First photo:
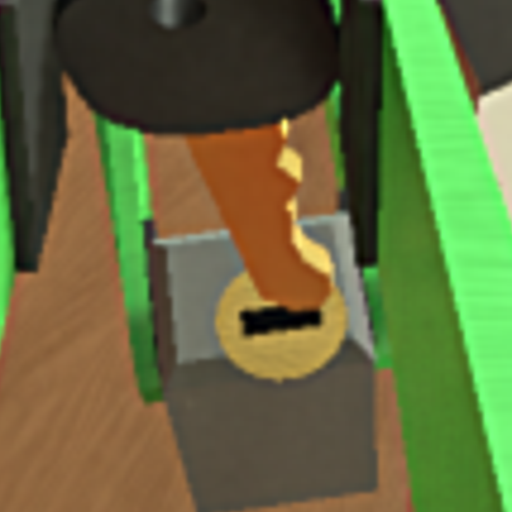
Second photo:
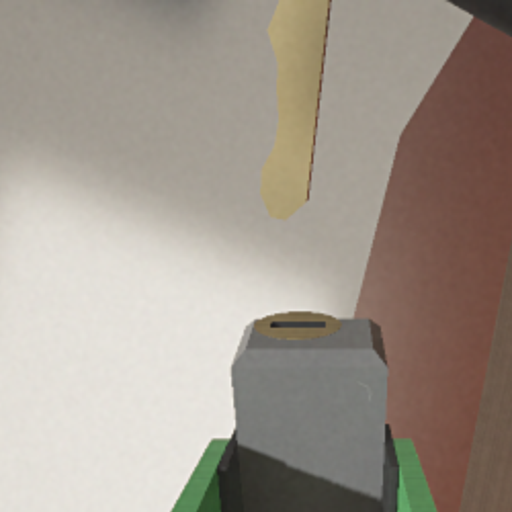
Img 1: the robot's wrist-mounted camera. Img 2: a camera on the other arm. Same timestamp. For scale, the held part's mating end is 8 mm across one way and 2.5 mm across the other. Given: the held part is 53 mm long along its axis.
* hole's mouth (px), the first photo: (281, 318)
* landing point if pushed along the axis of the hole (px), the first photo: (313, 364)
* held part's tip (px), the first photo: (307, 297)
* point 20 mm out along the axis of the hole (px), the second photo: (293, 186)
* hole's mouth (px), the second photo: (297, 324)
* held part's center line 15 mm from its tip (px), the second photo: (290, 105)
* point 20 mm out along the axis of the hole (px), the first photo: (269, 222)
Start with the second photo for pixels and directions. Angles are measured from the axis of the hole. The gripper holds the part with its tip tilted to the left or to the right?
The tip is tilted to the left.
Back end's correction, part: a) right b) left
b
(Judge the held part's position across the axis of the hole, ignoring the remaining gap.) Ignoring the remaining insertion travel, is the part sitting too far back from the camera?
Yes.
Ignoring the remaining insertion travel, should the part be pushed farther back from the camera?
No.
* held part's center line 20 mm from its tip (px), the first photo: (264, 193)
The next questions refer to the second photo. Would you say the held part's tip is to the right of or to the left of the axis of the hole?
left
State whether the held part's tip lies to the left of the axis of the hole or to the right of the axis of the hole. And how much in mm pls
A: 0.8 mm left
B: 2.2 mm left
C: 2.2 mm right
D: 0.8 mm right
B
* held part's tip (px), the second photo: (279, 217)
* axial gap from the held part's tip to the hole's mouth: 14.9 mm
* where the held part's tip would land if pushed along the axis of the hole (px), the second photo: (284, 313)
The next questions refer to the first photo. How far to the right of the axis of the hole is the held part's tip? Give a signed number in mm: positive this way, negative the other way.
+2.9
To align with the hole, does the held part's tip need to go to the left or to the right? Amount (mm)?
2.9 mm left
